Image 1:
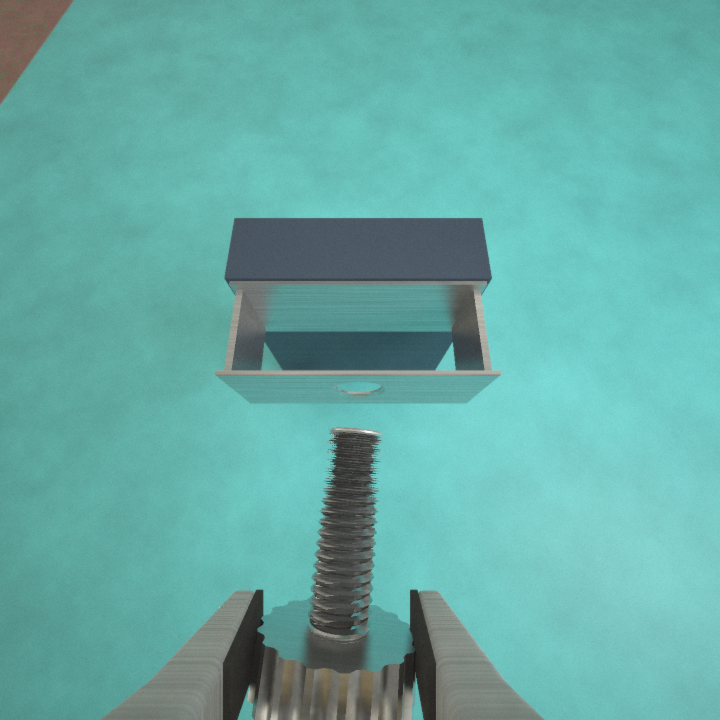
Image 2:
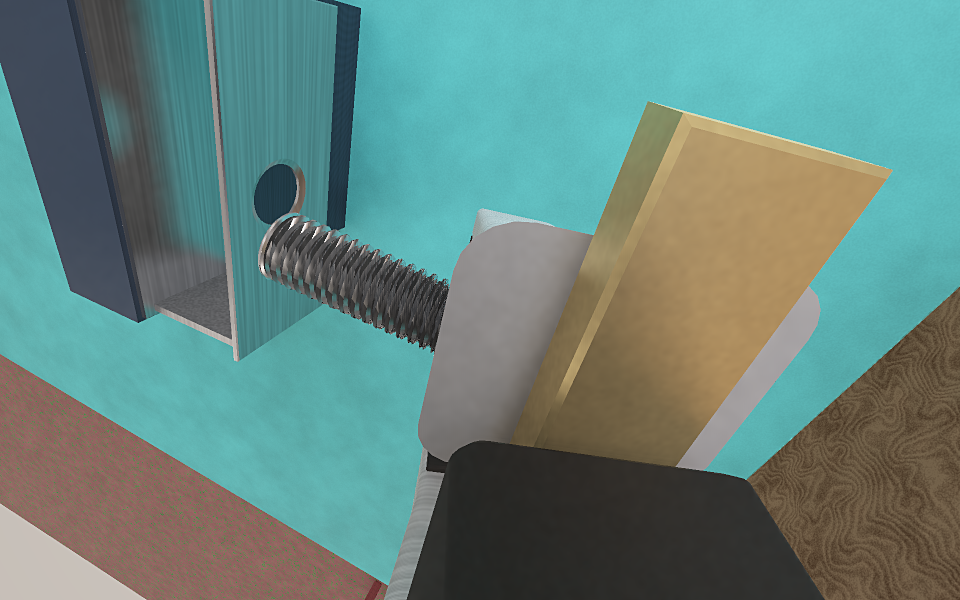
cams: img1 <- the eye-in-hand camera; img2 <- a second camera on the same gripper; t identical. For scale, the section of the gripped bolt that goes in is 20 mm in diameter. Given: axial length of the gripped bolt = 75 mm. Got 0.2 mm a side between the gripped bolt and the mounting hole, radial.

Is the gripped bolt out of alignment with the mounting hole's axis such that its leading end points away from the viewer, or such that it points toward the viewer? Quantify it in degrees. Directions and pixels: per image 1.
Toward, 4.0°

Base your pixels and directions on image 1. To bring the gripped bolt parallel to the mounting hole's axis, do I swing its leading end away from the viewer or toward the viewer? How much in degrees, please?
Away, 4.0°

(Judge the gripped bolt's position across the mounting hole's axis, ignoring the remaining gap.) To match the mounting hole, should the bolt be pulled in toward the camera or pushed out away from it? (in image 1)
Pushed out

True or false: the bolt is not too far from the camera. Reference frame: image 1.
True

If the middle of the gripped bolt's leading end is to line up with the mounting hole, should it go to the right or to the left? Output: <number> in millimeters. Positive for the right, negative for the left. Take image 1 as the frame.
0.9

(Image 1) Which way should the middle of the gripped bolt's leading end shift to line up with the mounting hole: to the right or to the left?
Right

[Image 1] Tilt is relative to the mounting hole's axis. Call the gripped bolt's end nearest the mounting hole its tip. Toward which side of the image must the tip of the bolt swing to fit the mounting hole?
Left

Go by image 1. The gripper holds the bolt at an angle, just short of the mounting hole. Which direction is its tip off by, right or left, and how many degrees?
Right, 5.2 degrees
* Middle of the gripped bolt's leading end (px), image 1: x=356, y=430
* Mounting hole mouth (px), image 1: x=358, y=390
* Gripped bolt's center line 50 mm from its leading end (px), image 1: x=341, y=591
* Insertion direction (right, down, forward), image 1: [0.00, -0.93, 0.36]
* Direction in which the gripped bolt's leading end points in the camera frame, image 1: [0.09, -0.95, 0.29]
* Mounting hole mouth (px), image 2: x=280, y=196
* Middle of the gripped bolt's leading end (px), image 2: x=281, y=245
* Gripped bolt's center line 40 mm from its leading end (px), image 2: x=416, y=305
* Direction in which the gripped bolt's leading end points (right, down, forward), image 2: [-0.91, -0.40, 0.07]
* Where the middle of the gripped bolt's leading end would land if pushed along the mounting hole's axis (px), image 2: x=214, y=218
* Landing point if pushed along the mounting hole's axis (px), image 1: x=356, y=371

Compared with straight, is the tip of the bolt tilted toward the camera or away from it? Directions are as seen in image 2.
The tip is tilted 6.0° toward the camera.

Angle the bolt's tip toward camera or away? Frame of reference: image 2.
away
